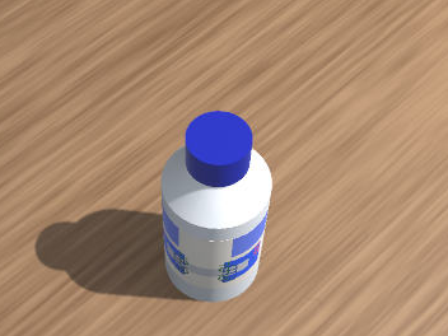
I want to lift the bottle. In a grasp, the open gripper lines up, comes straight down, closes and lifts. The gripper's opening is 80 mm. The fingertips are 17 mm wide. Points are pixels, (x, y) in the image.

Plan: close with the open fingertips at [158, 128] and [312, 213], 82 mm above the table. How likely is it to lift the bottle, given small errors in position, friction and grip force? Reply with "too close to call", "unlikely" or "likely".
likely
